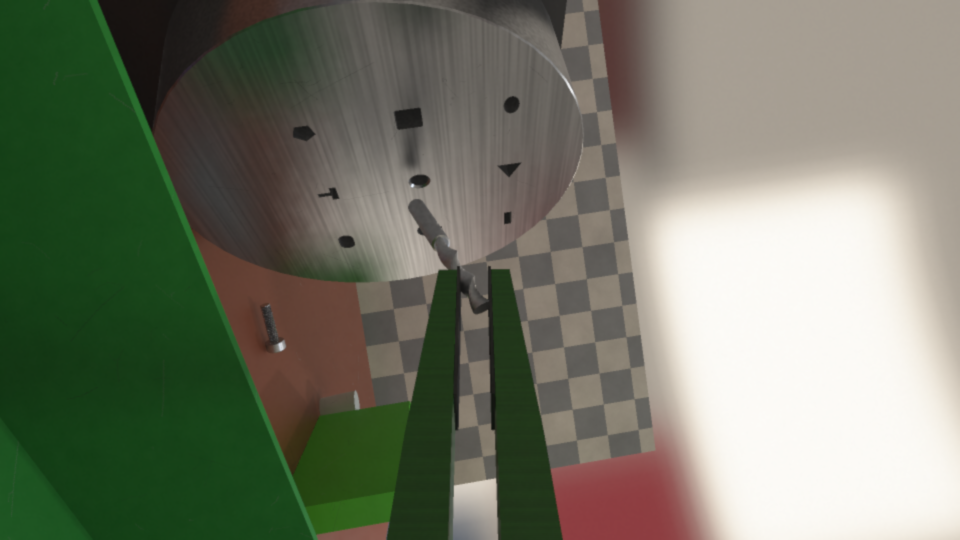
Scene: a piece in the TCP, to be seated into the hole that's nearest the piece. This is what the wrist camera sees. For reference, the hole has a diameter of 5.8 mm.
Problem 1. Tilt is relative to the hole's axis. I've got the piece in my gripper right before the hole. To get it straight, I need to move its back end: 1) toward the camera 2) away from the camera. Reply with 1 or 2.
2
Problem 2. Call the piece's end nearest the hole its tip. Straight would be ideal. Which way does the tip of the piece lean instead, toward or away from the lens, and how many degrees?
Away from the lens, 29°
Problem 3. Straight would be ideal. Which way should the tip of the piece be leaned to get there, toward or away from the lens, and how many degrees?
Toward the lens, 29°
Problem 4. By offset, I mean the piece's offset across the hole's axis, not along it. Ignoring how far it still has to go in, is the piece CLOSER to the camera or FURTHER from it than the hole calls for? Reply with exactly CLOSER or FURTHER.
FURTHER
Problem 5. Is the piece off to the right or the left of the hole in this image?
The left
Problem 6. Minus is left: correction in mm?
2.2 mm
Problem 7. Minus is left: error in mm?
-2.2 mm
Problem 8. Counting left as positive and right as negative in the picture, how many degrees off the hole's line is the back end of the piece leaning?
-12°
